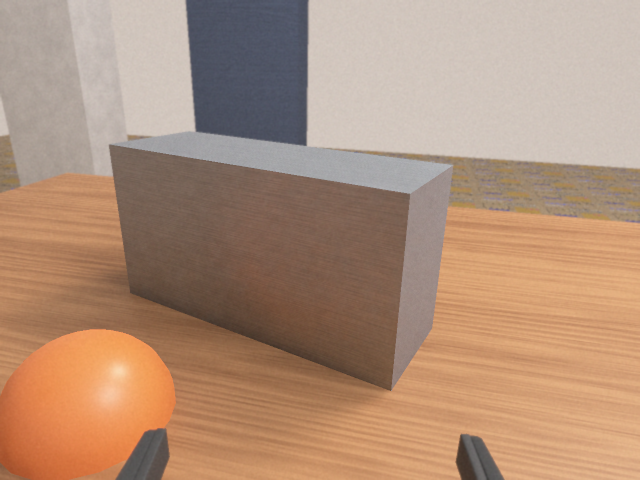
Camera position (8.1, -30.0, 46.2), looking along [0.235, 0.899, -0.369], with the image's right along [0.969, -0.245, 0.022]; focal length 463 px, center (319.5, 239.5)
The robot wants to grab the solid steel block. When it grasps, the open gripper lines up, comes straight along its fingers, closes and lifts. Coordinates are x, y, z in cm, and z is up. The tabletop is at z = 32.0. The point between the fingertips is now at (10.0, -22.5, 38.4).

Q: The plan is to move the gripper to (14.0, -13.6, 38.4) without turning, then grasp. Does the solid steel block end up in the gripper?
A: No.

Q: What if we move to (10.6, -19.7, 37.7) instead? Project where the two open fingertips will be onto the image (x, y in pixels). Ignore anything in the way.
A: (197, 379) and (421, 384)

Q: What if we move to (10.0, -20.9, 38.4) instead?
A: (171, 394) and (424, 399)

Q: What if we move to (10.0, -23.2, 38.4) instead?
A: (167, 465) and (473, 471)

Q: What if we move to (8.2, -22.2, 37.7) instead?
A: (86, 470) and (371, 475)
